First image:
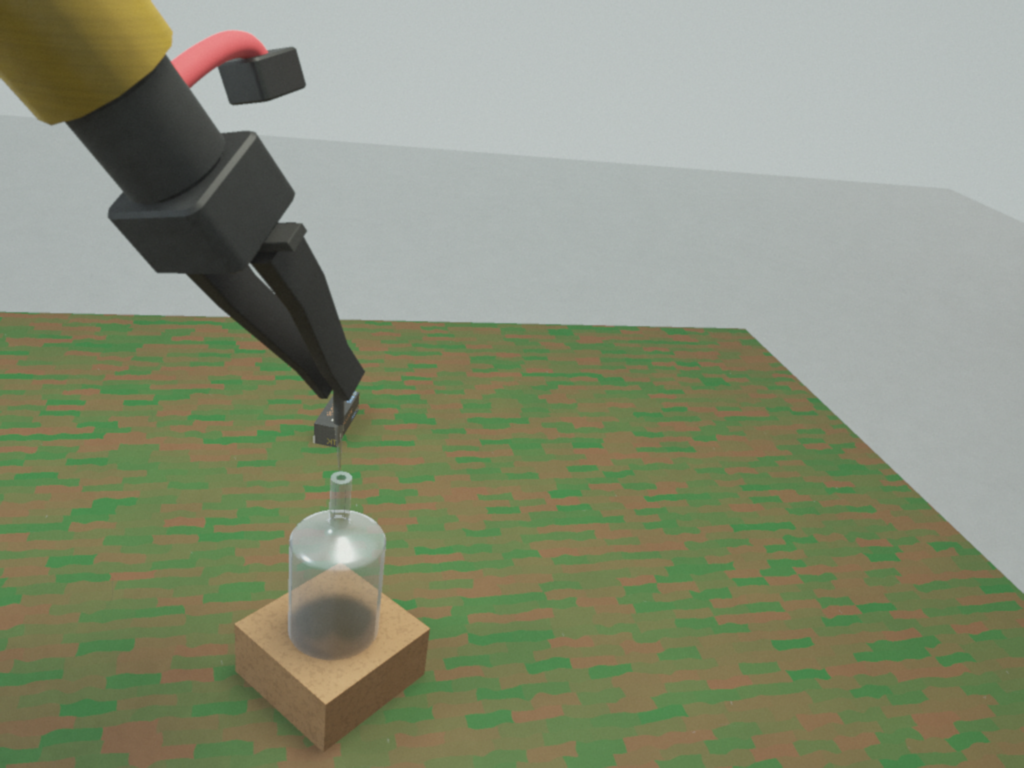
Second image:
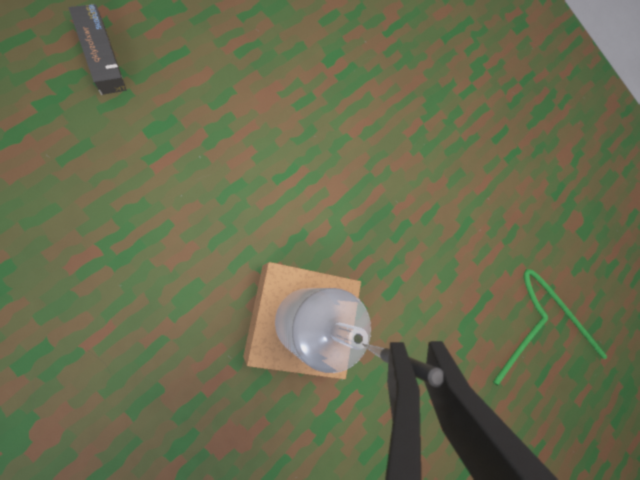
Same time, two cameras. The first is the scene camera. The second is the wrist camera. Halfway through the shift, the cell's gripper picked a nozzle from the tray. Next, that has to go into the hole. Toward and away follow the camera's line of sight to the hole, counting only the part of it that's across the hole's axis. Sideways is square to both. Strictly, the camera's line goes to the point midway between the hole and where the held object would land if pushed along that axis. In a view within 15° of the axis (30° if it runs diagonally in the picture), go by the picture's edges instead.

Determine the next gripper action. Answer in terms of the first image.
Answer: Swing the nozzle's back end 3 degrees right and 2 degrees toward the camera, pivoting on its tip. Move the nozzle 1.3 mm right and 2.0 mm away from the camera. Then slide it straight in.
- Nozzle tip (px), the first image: (339, 471)
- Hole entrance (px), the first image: (341, 477)
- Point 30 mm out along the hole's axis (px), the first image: (343, 437)
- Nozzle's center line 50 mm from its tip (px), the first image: (338, 400)
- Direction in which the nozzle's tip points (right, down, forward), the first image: [-0.08, 0.89, 0.45]
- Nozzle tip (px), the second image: (362, 344)
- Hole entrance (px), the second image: (358, 338)
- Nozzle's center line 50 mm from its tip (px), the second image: (399, 360)
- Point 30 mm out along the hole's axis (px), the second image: (379, 346)
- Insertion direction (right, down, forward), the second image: [-0.28, 0.13, 0.95]
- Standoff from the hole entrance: 6.4 mm
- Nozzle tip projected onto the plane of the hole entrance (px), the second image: (358, 342)
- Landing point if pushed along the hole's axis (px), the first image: (339, 479)
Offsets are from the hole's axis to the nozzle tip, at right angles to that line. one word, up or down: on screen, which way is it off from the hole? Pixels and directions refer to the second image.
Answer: down
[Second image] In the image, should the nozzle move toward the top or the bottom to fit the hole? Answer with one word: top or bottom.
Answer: top
